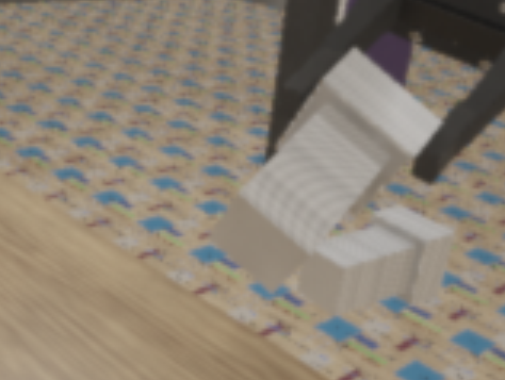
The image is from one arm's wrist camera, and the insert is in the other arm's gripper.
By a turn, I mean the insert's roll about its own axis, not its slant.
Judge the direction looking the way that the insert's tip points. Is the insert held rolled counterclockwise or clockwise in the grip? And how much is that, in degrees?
Counterclockwise, 21 degrees
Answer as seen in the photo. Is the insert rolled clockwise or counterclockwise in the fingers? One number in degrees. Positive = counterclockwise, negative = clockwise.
-21
